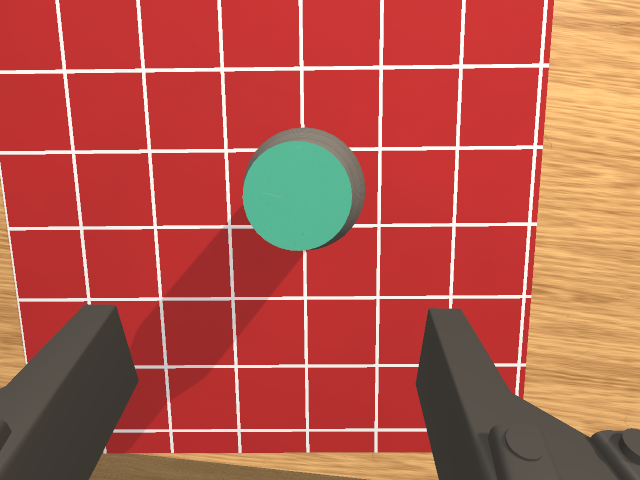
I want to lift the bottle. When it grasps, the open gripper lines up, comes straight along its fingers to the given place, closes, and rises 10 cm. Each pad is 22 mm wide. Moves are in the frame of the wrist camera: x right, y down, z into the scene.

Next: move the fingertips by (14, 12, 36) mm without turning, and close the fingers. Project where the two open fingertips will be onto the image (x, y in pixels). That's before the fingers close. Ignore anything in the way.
(232, 353) and (438, 356)

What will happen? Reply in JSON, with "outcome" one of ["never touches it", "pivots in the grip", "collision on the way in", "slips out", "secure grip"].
{"outcome": "never touches it"}

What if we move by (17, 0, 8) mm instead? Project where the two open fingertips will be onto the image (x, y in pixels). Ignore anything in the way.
(216, 337) and (486, 340)
